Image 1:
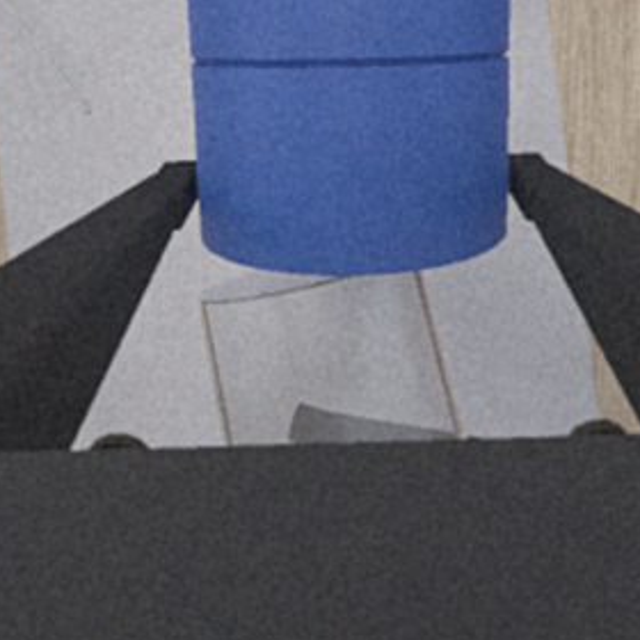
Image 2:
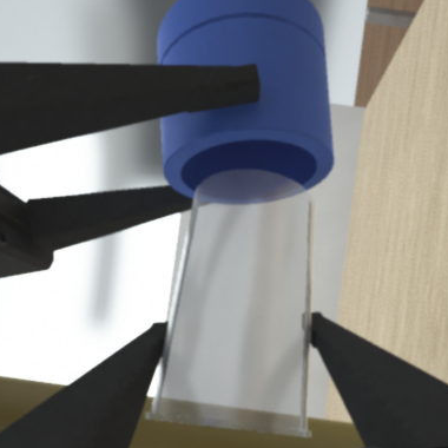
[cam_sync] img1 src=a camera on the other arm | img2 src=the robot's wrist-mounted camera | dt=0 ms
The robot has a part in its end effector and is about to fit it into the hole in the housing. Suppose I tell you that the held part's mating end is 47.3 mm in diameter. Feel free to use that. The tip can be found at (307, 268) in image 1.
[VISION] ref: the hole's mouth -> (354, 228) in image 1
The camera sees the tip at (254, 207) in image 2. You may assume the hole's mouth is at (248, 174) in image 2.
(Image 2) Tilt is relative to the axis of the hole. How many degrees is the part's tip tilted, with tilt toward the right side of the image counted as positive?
9°

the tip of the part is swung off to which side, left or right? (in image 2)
right

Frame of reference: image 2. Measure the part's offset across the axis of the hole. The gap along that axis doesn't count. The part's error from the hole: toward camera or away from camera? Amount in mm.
Away from camera, 10.2 mm.

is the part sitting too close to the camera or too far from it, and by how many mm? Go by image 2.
too far from the camera, 10.2 mm

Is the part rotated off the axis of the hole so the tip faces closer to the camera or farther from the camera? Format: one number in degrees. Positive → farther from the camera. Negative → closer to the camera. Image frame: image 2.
12
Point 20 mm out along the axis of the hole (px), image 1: (356, 321)
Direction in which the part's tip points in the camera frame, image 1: [-0.22, -0.98, 0.00]
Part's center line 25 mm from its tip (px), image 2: (247, 266)
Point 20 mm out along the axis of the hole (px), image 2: (252, 228)
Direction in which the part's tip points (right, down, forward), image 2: [0.11, -0.96, 0.27]
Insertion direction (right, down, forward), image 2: [-0.06, -1.00, 0.07]
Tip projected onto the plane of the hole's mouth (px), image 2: (253, 185)
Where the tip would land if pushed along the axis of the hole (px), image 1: (305, 227)
